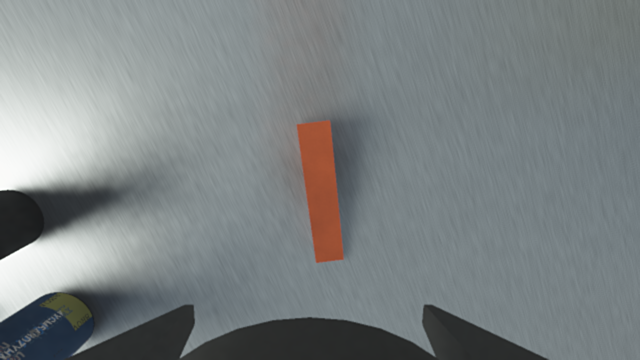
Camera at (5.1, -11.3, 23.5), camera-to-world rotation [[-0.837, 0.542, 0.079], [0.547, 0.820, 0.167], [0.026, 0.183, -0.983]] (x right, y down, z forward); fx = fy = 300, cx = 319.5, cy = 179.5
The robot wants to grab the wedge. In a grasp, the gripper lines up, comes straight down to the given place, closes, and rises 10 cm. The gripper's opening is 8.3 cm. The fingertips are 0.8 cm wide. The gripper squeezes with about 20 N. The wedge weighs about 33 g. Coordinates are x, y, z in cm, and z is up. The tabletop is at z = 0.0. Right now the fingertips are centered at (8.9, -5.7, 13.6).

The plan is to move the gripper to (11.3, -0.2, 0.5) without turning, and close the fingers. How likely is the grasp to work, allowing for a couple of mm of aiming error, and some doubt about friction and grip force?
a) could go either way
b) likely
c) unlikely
c
